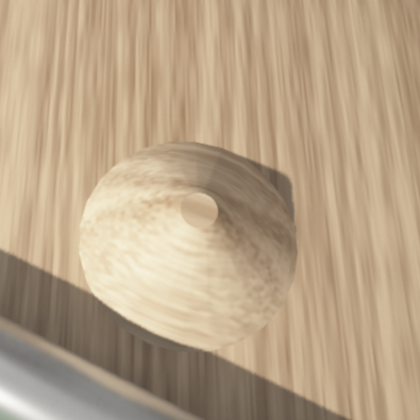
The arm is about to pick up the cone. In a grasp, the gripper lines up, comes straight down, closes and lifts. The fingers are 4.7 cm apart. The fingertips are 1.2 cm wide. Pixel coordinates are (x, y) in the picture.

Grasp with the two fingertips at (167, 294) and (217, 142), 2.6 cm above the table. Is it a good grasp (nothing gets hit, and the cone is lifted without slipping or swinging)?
No.
